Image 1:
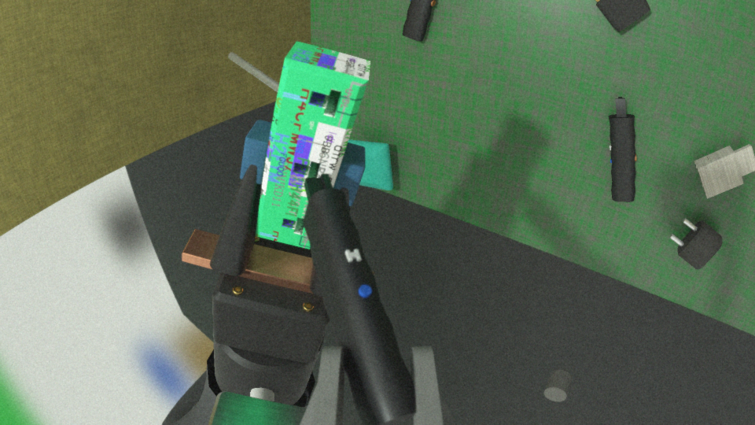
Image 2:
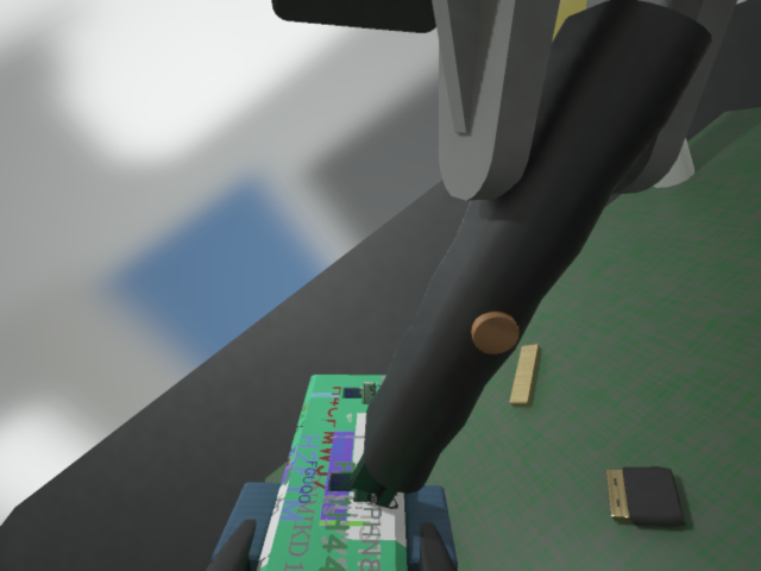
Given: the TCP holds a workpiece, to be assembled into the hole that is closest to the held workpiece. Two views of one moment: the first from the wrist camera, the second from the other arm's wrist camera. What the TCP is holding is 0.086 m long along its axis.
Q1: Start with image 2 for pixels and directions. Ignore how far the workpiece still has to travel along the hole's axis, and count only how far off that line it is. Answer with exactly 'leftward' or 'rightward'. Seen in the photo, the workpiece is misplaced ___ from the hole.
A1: rightward

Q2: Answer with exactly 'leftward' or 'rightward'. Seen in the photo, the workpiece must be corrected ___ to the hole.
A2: leftward

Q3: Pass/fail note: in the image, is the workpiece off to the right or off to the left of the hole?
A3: Off to the right

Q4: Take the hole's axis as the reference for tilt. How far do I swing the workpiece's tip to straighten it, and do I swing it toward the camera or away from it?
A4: 4°, toward the camera

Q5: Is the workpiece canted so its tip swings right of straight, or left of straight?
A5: Left

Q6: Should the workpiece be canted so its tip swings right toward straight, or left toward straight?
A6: Right

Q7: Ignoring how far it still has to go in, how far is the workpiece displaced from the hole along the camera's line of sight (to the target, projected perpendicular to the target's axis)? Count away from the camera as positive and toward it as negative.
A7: -2.6 mm

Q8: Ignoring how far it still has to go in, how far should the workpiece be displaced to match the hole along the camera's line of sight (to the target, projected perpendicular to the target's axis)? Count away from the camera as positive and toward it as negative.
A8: +2.6 mm
